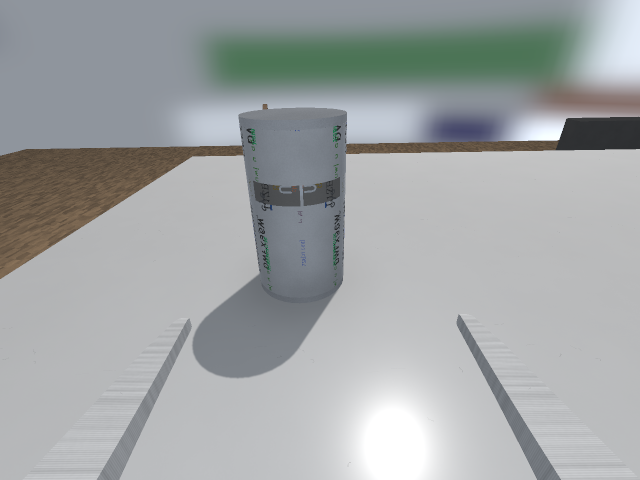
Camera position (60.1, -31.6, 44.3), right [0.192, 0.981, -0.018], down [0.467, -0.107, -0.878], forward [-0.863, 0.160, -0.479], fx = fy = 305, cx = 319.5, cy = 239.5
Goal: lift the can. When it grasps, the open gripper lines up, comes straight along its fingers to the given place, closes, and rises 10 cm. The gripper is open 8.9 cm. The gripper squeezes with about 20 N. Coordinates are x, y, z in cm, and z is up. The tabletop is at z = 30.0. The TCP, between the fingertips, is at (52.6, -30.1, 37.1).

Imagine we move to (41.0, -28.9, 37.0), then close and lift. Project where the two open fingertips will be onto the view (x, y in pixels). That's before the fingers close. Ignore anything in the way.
(239, 198) and (372, 196)

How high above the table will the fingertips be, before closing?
7.0 cm

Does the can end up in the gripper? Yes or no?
Yes
